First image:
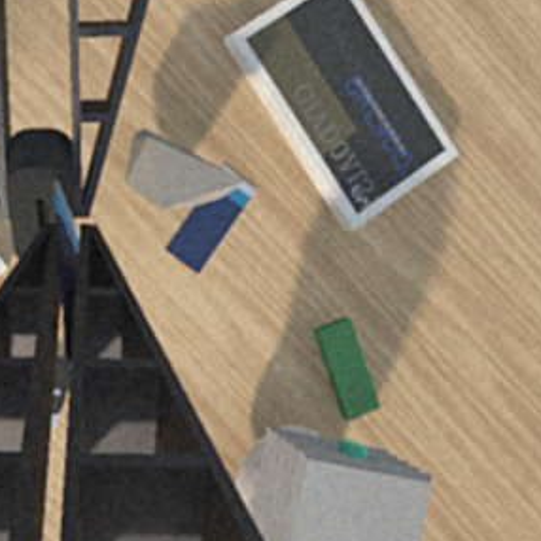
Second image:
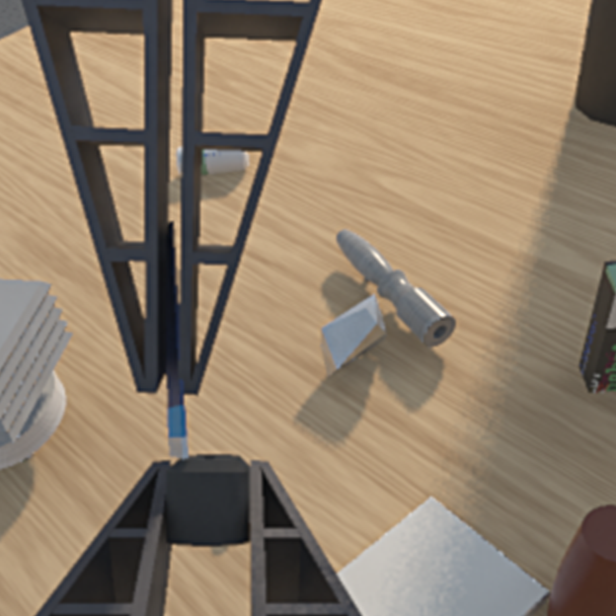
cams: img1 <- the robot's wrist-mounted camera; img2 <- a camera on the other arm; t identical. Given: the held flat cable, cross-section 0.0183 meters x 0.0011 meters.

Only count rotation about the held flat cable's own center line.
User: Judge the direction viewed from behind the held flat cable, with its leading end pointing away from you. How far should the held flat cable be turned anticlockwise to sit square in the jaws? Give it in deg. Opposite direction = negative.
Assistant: -13
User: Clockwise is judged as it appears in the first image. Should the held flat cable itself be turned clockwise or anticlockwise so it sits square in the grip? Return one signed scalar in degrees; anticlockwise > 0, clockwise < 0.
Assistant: -13
